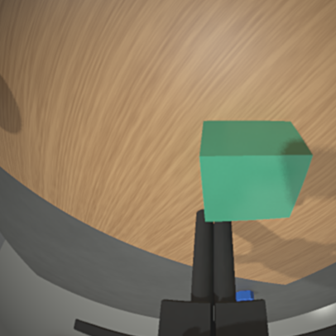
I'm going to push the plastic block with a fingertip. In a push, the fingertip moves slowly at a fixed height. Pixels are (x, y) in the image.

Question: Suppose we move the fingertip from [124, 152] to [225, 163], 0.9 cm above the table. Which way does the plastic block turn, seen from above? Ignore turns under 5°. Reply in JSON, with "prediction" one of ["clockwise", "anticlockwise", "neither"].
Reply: {"prediction": "neither"}
